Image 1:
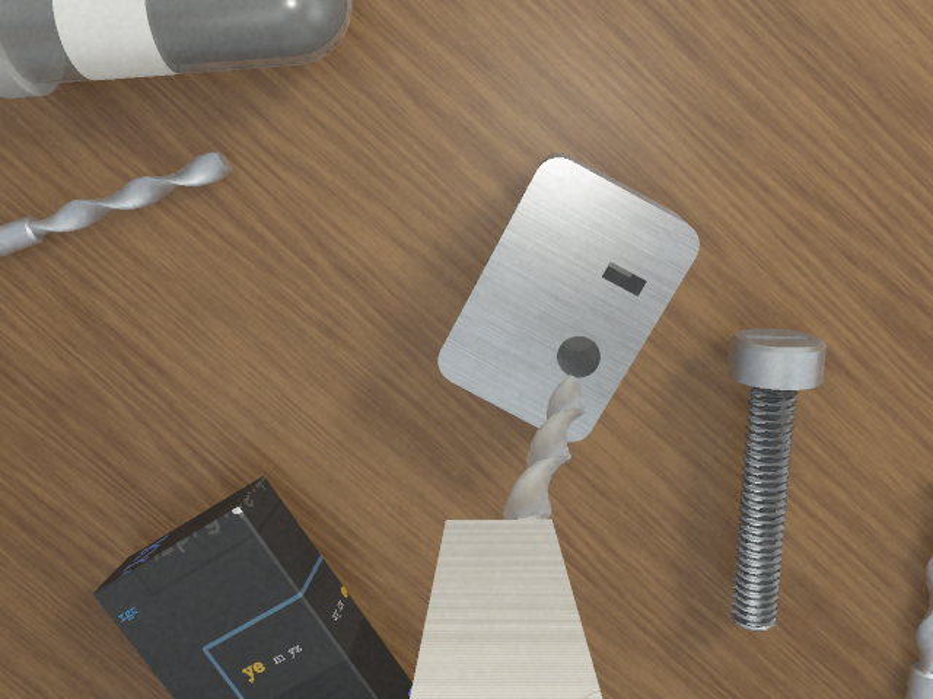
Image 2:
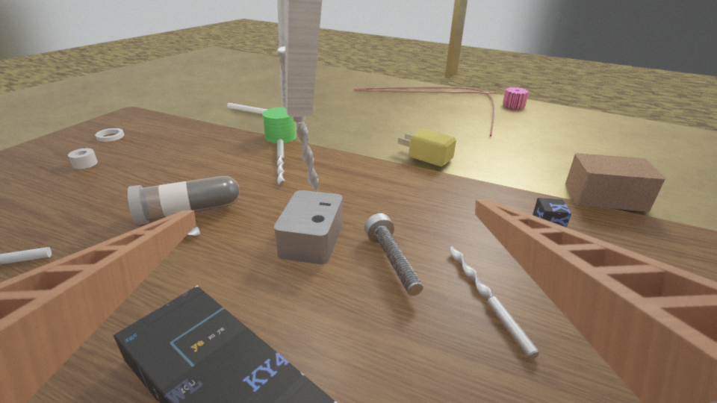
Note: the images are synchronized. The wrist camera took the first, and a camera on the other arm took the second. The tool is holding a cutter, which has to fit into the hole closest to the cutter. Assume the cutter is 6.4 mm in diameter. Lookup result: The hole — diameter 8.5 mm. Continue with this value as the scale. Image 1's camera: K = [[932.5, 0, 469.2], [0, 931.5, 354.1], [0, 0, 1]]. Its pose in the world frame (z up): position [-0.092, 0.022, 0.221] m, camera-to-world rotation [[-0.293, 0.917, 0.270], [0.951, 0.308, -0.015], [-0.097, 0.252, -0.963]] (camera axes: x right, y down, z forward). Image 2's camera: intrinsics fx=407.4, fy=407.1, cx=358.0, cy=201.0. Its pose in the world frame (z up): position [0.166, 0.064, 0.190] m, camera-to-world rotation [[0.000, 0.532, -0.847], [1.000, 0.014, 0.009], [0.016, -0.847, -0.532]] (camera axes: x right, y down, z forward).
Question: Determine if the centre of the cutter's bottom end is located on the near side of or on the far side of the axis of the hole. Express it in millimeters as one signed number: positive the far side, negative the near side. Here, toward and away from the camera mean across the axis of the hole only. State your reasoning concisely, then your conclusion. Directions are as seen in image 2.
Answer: Image 2: leading end at (314, 187), hole at (318, 218)
Image 1: leading end at (573, 391), hole at (578, 357)
Let g be the gap along the axis, d the offset away from image 2's camera, and s the offset to the right in image 2
s ≈ -1.3 mm
In image 2 it looks 19.2 mm out along the axis: 0.82 g + 0.57 d = 19.2
In image 1 it looks 6.0 mm out along the axis: 0.26 g - 0.93 d + 0.26 s = 6.0
Solving: g = 23.6 mm, d = -0.2 mm
=> -0.2
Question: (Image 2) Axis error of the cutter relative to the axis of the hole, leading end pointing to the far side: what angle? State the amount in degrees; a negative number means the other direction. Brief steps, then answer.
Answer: If it were straight, the cutter would be seen about 60° from end-on
It's seen about 51° from end-on
Its back end leans 60 - 51 = 9° to the near side, so its leading end points to the far side
=> +9
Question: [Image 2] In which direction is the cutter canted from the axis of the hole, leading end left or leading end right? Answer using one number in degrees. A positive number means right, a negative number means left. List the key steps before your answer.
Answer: Leading end at (314, 187)
50 mm back along its center line: (298, 114)
If it were straight, that would be at (310, 107)
The difference has a component of 12.6 px left
At about 1.89 px/mm, that's 12.6 / 1.89 = 6.7 mm
Its back end leans asin(6.7 / 50) = 8° that way, so its leading end points right
=> +8
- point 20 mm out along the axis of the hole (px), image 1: (580, 385)
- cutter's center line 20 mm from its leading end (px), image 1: (552, 445)
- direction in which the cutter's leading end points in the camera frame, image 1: [0.26, -0.37, 0.89]
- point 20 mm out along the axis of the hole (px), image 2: (316, 191)
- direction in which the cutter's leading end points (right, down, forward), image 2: [0.10, 0.73, 0.67]
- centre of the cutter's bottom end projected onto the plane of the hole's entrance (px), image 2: (316, 219)
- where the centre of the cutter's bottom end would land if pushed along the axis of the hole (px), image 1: (571, 357)
